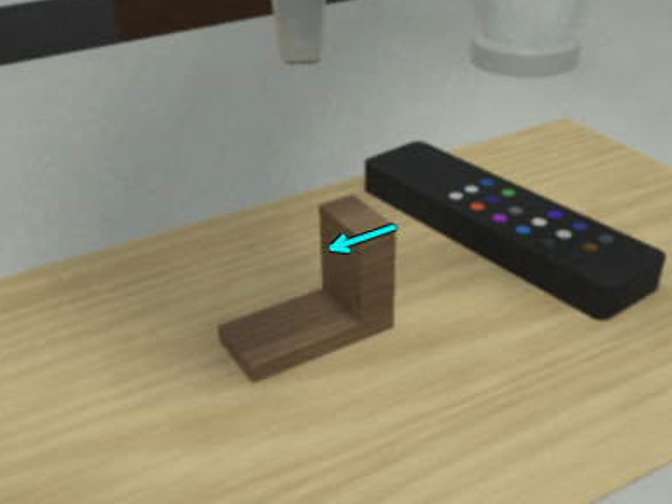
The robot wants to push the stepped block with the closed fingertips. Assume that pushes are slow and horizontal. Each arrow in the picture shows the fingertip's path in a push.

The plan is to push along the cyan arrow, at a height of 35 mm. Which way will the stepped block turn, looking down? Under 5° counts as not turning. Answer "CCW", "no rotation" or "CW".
CCW
